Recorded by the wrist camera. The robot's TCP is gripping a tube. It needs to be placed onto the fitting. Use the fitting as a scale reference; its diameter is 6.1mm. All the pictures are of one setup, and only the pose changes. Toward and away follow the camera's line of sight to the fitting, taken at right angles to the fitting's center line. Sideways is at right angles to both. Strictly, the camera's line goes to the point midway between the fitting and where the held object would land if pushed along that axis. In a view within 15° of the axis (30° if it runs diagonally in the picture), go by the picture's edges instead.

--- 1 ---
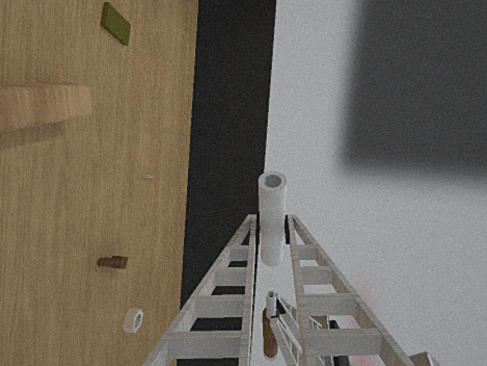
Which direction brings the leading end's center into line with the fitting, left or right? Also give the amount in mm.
0.0 mm
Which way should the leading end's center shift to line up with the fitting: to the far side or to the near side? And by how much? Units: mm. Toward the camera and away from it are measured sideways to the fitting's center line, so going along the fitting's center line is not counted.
0.0 mm
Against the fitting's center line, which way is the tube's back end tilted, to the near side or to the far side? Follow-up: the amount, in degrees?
0°

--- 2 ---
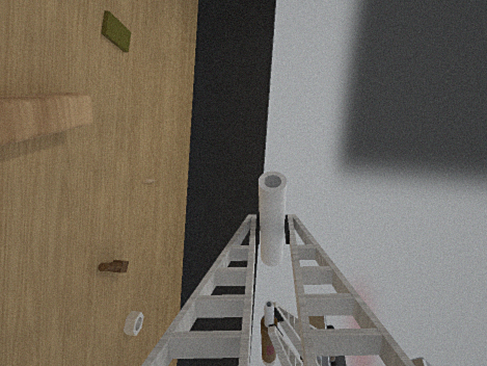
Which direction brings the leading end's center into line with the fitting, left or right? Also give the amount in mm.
1.3 mm left
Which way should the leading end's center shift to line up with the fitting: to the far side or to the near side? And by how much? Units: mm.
2.0 mm to the near side
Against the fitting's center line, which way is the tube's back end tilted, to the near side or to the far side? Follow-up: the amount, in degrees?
0°

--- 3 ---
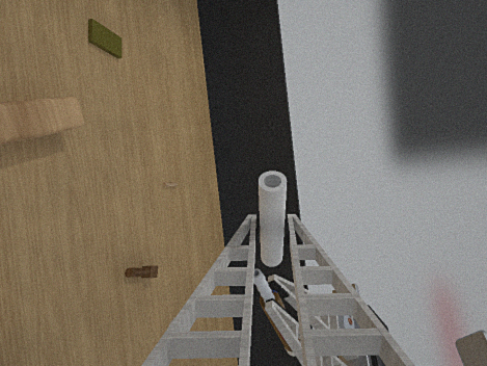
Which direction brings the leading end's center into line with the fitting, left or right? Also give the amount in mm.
10.2 mm left
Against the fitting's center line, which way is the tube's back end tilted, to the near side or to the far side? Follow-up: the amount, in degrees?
7° to the near side

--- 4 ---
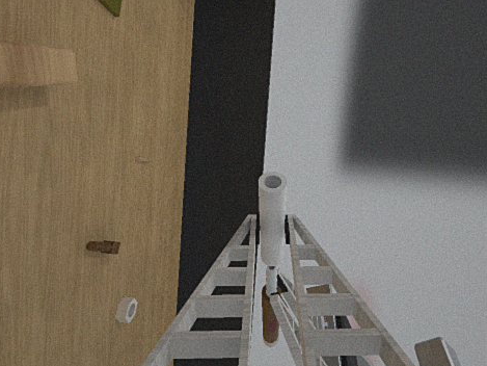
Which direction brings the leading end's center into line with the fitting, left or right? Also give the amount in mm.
0.0 mm
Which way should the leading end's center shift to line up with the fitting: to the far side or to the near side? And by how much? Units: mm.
0.1 mm to the far side
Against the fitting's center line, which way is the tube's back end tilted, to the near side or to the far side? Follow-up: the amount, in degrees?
0°

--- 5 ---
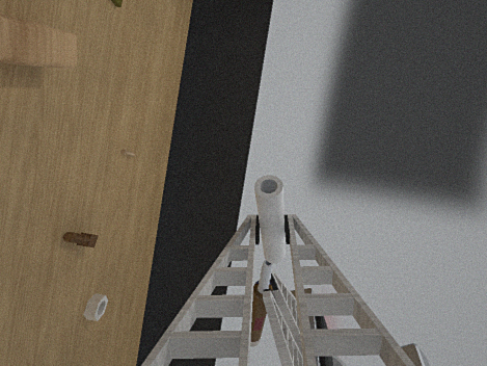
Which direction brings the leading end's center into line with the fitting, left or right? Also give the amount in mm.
2.1 mm left
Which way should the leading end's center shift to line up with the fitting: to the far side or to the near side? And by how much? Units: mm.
2.0 mm to the far side
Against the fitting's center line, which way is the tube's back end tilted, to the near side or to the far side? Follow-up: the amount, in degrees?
8° to the near side
